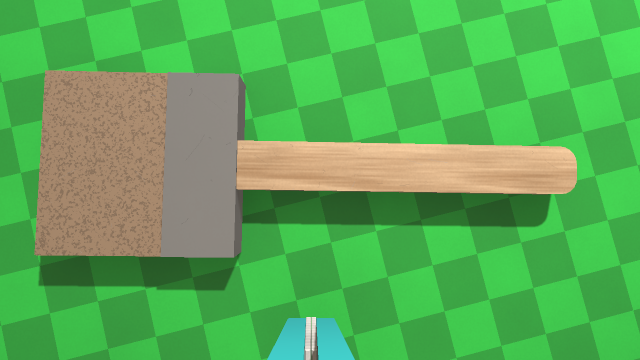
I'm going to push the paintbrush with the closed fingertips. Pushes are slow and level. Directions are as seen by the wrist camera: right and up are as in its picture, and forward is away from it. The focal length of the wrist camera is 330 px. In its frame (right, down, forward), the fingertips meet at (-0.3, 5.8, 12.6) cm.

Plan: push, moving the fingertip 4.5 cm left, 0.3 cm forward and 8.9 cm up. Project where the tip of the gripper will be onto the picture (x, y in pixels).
(196, 100)

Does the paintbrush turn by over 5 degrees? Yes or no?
No
